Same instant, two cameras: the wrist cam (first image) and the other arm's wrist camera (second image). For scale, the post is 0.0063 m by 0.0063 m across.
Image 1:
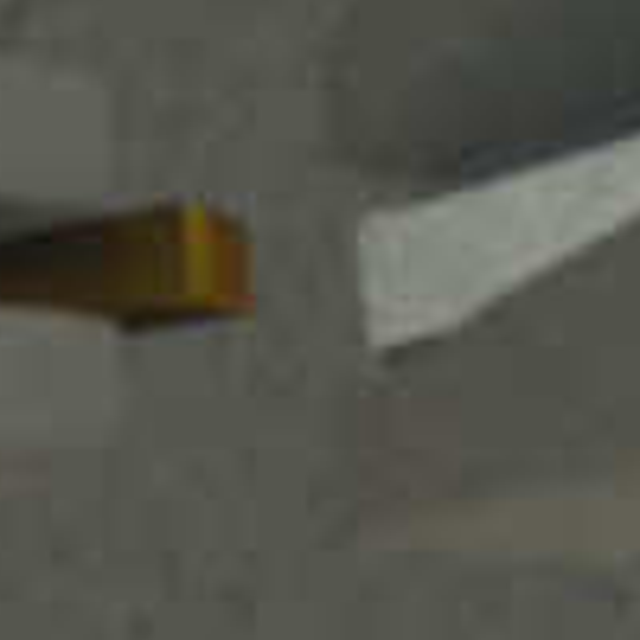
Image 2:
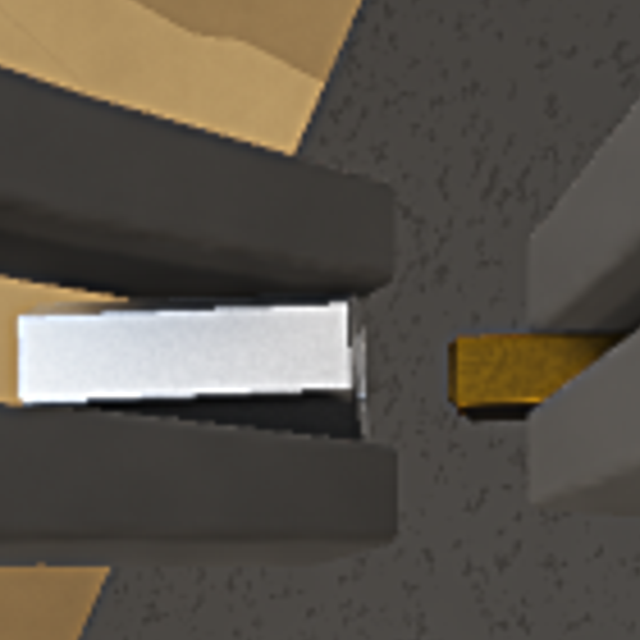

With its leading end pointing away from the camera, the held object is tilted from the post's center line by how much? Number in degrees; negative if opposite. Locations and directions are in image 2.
+8
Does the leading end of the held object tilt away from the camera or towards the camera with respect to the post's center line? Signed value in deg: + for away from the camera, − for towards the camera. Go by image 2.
+8
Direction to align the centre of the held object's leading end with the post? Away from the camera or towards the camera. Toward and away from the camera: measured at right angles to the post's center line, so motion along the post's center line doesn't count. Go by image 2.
towards
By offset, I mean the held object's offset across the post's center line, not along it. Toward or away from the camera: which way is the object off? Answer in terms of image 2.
Away from the camera
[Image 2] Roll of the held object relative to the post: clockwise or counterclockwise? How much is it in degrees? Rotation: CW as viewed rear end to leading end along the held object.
clockwise, 27 degrees
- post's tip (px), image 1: (229, 256)
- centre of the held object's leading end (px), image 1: (426, 302)
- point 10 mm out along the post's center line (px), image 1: (361, 231)
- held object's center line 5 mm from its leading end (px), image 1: (487, 284)
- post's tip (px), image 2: (453, 379)
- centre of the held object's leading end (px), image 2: (360, 370)
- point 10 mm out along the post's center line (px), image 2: (345, 382)
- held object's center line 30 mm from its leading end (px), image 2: (43, 383)
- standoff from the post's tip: 10 mm
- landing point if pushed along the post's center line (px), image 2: (467, 367)
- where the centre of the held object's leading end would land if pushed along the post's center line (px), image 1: (292, 324)
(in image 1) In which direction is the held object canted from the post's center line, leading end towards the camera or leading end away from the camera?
away
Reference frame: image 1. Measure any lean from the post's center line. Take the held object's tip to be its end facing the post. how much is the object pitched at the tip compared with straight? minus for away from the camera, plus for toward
-6°
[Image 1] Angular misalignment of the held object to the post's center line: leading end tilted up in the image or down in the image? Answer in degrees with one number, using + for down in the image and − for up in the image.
+5
